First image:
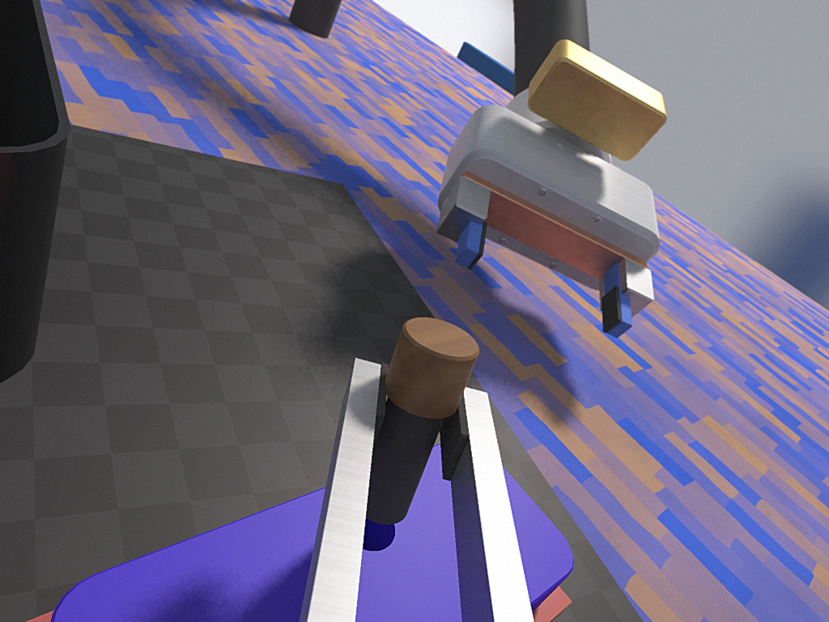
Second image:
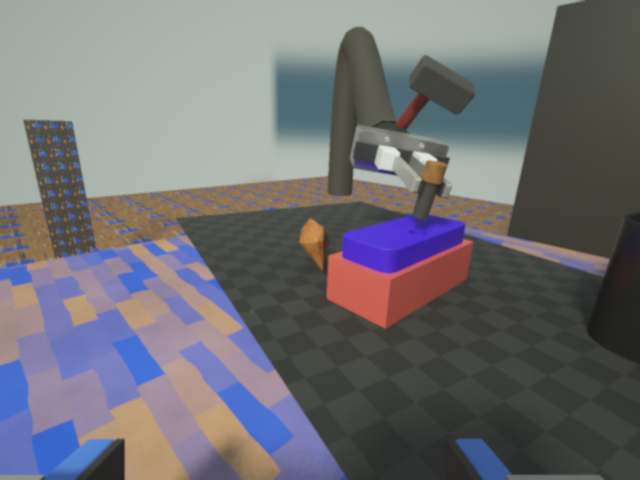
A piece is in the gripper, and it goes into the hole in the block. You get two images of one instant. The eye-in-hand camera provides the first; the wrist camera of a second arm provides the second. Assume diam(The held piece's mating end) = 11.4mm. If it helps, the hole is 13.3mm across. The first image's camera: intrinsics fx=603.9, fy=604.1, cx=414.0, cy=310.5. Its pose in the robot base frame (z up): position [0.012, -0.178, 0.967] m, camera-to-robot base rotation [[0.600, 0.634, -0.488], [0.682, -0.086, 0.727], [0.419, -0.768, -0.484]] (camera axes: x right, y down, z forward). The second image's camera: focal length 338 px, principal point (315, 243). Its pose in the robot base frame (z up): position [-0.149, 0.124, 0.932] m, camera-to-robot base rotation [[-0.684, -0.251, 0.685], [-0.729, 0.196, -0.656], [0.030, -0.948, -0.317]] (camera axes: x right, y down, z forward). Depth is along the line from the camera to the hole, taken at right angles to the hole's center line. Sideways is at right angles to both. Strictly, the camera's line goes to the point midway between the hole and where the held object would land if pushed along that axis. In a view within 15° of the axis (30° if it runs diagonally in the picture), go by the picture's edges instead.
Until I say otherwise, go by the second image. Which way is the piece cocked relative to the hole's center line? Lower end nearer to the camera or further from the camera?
Further
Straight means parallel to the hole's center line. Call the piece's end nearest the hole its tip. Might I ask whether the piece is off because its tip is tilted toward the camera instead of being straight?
No
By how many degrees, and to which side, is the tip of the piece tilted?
10° to the left
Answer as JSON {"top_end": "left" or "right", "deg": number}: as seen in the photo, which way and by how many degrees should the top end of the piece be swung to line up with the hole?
{"top_end": "left", "deg": 10}
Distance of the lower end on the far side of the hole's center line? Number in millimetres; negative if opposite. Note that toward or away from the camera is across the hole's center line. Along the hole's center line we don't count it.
+4
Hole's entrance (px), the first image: (367, 523)
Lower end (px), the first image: (380, 505)
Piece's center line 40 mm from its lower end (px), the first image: (440, 339)
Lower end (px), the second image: (419, 217)
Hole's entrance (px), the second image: (417, 232)
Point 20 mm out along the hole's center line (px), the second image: (421, 205)
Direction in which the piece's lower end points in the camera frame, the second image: [-0.16, 0.89, 0.43]
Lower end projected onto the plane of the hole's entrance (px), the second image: (417, 231)
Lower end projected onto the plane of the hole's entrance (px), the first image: (361, 535)
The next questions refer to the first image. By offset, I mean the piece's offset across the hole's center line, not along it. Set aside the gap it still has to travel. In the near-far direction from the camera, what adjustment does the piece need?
Move it farther from the camera.
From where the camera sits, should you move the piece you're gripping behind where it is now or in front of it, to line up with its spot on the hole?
Behind
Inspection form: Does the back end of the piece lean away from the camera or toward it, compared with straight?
The back end leans 4° away from the camera.
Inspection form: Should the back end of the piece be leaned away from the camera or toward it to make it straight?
The back end should be leaned 4° toward the camera.
